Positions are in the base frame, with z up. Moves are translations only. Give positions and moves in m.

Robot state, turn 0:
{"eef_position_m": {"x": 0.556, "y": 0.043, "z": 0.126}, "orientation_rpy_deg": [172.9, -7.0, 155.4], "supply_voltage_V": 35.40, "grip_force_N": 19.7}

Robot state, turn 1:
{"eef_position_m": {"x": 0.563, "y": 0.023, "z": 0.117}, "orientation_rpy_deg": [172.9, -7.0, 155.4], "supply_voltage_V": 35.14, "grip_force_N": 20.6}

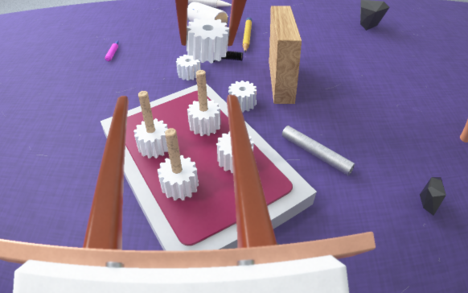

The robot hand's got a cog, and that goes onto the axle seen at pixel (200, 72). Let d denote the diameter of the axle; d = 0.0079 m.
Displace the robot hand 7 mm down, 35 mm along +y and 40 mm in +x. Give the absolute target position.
{"x": 0.603, "y": 0.058, "z": 0.110}
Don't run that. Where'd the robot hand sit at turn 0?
{"x": 0.556, "y": 0.043, "z": 0.126}
